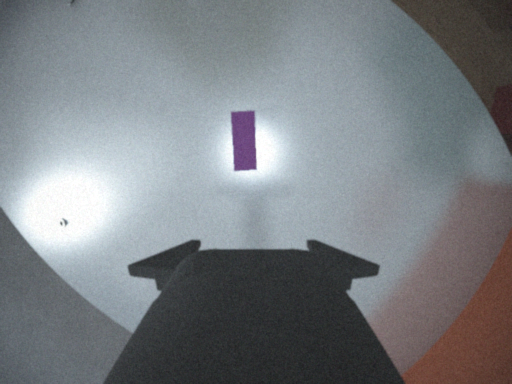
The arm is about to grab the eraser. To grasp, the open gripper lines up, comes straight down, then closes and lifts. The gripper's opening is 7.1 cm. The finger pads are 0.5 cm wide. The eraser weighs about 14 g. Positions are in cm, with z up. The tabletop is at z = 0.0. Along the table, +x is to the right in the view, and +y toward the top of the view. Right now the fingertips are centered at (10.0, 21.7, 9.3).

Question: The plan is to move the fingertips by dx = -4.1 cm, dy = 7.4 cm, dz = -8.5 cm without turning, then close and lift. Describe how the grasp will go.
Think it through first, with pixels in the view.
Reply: Open fingertips: (178, 139) and (247, 137)
Their height above the table: 0.8 cm
Way in: a finger hits the eraser at (248, 139).
Answer: A finger hits the eraser on the way in.
